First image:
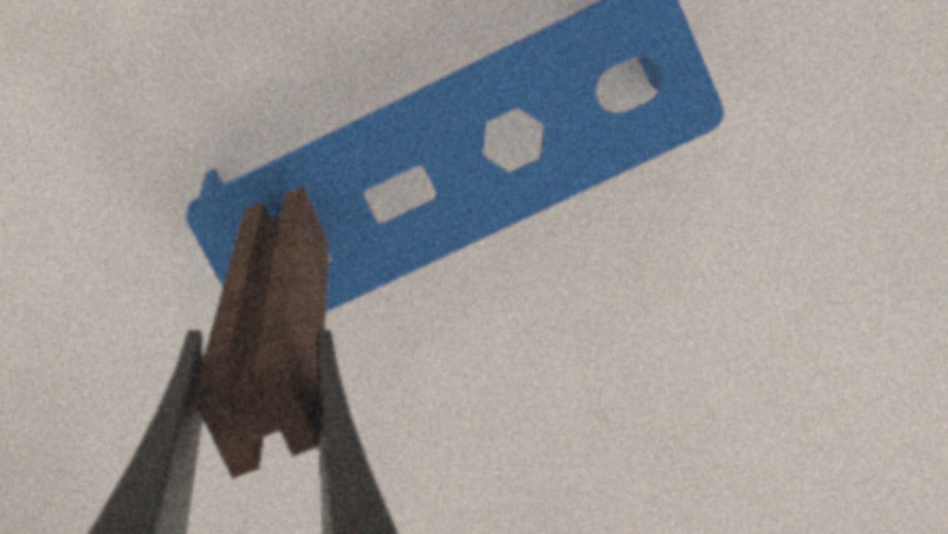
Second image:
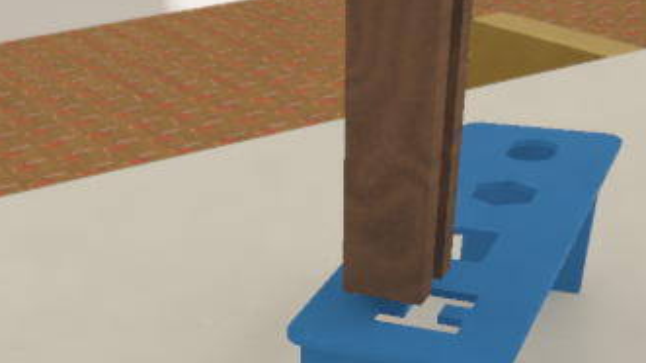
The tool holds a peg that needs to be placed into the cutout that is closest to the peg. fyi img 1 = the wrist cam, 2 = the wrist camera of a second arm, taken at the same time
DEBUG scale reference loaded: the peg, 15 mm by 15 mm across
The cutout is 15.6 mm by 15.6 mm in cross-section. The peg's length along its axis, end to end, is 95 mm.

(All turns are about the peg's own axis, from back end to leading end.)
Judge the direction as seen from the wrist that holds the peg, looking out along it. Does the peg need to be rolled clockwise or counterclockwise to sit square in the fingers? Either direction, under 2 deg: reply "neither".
clockwise

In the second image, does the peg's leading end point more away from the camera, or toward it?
away

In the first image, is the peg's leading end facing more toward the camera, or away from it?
away

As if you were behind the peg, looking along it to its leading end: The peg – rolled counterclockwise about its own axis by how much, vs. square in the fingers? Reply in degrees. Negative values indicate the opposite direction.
+23

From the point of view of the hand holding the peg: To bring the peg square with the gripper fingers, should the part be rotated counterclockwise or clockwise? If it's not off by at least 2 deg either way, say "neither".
clockwise
